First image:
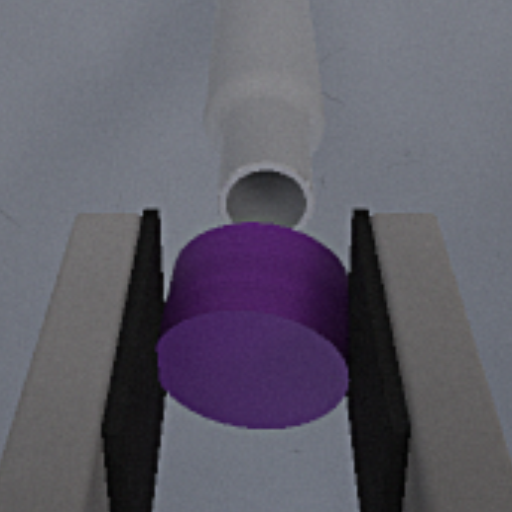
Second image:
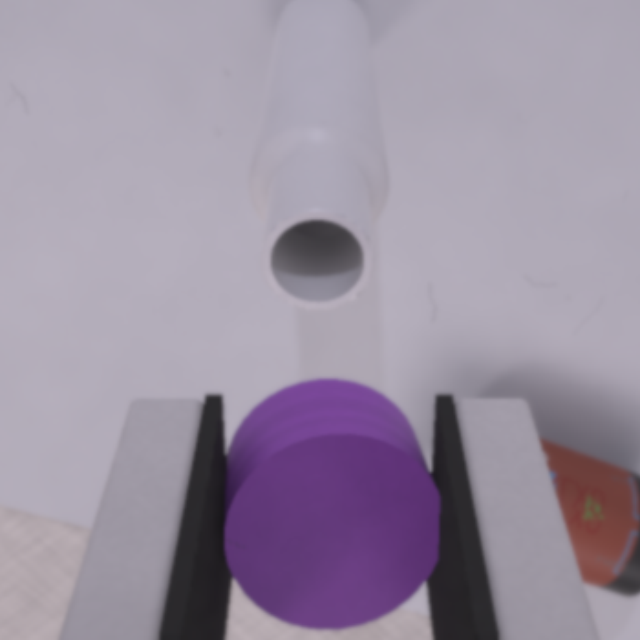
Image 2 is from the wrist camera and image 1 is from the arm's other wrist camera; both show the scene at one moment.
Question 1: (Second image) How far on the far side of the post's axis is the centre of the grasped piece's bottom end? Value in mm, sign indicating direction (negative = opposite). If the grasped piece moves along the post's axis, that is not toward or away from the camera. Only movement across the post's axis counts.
+8.8
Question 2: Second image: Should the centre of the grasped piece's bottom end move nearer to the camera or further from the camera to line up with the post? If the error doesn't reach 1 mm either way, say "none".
Nearer
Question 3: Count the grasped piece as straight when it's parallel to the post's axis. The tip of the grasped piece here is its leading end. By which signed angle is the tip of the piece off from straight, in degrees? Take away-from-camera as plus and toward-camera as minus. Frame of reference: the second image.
+10.2°
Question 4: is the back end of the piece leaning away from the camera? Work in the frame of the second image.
no
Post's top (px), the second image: (317,261)
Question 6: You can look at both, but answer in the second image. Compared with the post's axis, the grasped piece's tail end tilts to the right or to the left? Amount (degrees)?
Right, 5.7°
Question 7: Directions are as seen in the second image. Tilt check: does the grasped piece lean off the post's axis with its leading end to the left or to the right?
Left
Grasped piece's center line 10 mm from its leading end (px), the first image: (251,362)
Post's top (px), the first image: (266,203)
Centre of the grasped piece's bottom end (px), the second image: (323,467)
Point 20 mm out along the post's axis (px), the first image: (267,303)
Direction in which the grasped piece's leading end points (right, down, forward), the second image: [-0.10, -0.24, 0.97]
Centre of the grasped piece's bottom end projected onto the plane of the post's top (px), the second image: (324,323)
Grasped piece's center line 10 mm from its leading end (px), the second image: (334,526)
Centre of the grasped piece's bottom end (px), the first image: (261,282)
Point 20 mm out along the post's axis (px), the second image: (315,356)
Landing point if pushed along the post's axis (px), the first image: (260,151)
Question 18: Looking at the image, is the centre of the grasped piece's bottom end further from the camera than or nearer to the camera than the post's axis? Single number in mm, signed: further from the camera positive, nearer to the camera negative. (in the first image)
-8.8
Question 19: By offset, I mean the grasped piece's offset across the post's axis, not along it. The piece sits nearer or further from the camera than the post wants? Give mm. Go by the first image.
Nearer, 8.8 mm.
